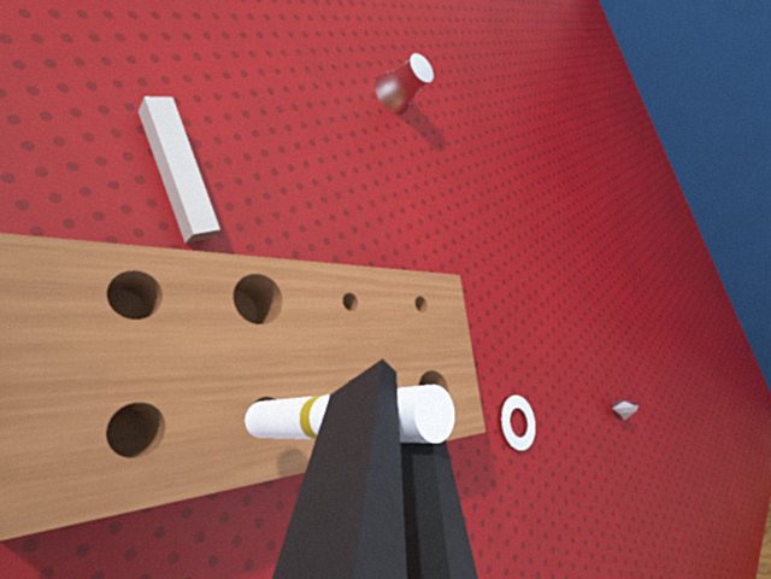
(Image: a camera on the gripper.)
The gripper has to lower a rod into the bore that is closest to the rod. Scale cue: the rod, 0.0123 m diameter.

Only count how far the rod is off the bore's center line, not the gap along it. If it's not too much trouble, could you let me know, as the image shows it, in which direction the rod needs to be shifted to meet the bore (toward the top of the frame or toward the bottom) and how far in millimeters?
Toward the top of the frame, 2.1 mm
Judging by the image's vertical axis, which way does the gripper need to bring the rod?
Up
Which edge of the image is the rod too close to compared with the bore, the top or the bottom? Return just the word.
bottom
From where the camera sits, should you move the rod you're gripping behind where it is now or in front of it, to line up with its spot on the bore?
Behind
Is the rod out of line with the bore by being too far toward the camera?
Yes
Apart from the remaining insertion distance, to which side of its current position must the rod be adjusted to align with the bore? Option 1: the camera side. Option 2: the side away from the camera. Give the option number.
2
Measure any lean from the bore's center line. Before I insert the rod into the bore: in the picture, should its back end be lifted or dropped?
Lifted
